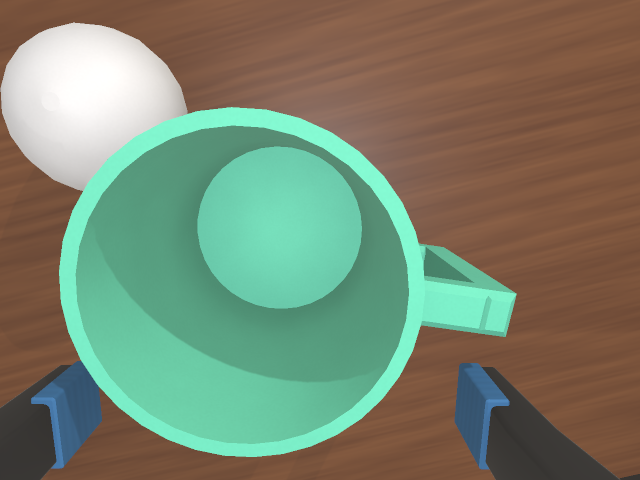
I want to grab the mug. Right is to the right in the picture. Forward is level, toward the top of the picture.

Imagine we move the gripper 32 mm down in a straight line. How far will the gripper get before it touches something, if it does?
All the way
